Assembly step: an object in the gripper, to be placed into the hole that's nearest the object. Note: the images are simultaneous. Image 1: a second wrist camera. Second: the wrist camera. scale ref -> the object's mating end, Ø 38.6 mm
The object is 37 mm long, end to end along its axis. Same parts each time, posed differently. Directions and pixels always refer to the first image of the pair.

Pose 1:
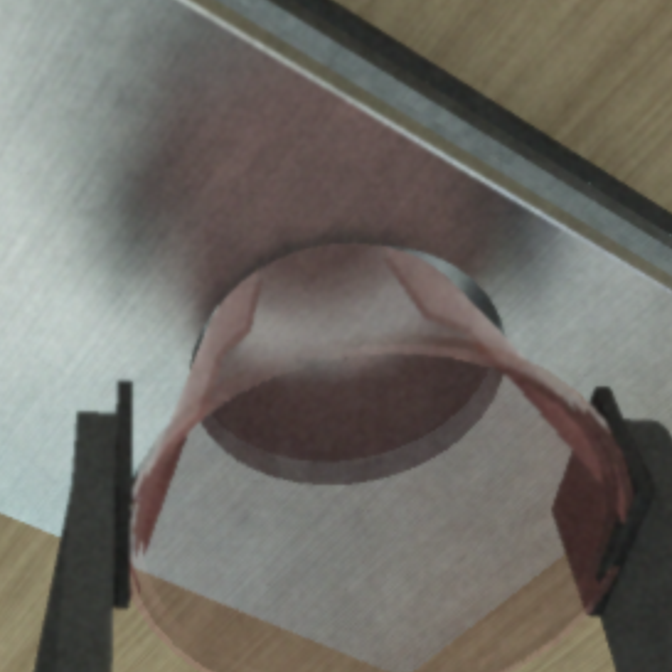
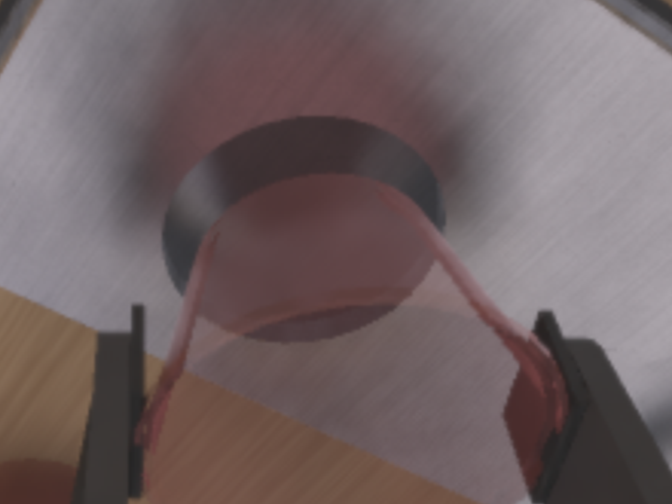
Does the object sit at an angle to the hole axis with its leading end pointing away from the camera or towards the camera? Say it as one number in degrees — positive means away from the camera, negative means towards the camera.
4

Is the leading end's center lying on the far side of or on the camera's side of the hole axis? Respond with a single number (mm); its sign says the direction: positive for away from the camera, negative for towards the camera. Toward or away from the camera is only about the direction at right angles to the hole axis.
-4.6

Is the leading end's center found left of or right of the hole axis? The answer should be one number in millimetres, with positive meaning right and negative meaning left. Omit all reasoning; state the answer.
-0.9

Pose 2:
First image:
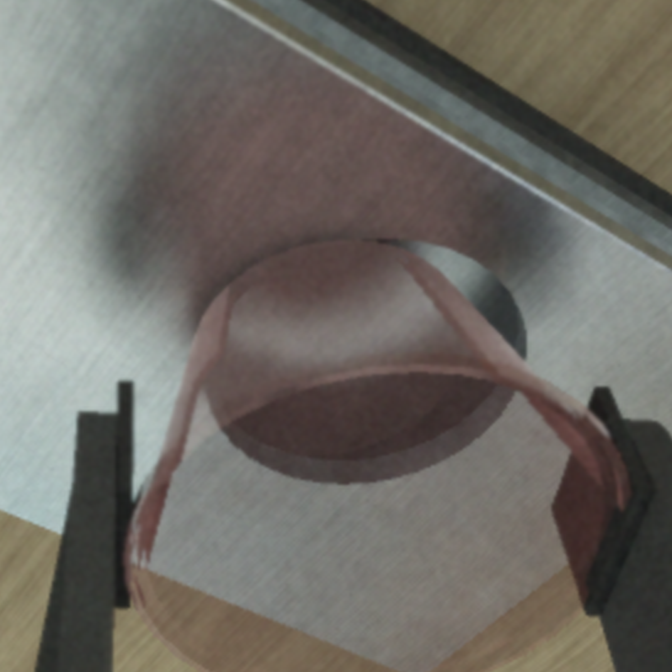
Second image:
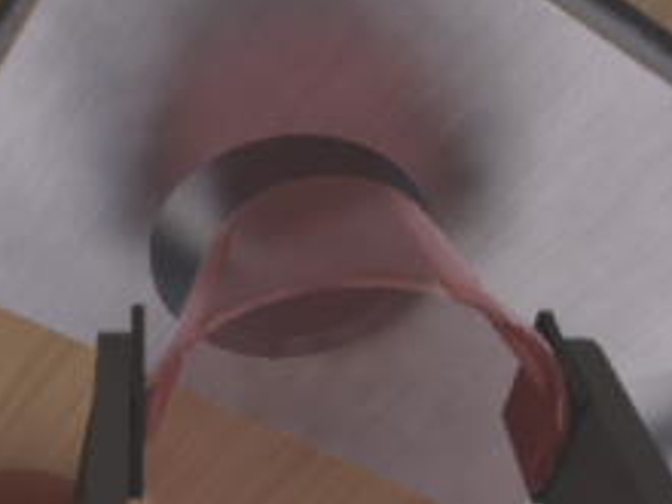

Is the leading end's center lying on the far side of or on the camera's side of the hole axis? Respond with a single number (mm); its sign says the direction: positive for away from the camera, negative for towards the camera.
-4.7

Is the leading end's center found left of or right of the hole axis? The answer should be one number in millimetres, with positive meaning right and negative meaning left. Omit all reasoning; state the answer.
-4.2
